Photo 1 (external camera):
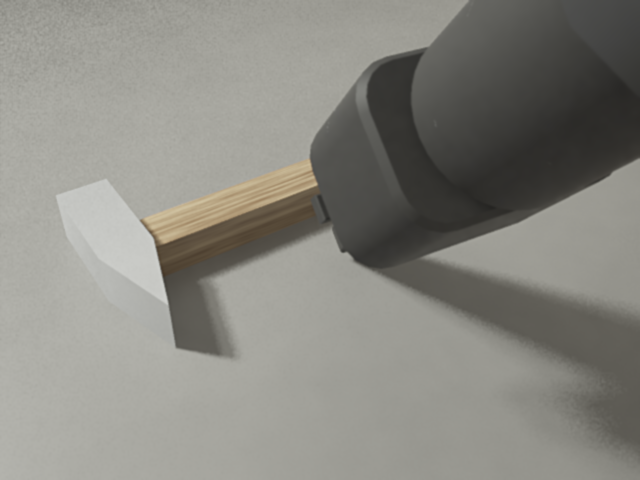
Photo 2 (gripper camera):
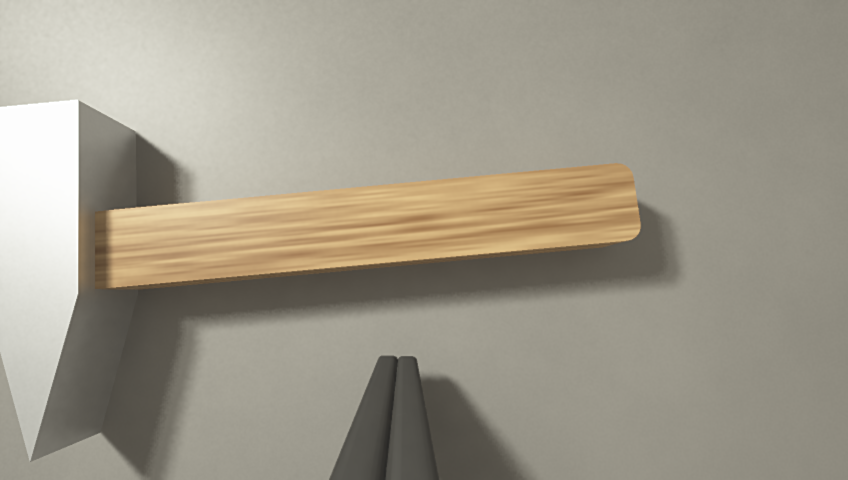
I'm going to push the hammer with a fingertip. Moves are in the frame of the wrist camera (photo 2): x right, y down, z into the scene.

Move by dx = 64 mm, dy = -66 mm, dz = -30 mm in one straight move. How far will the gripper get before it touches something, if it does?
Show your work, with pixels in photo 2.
Path of the gripper's tip: (398, 368) to (667, 120)
Height above the table: 8 mm to 44 mm
Nothing is in the way.
Answer: All the way

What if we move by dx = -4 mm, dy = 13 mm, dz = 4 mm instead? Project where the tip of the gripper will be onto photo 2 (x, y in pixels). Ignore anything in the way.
(386, 409)

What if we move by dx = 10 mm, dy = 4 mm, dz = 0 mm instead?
(432, 383)

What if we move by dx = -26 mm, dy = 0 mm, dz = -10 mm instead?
(303, 379)
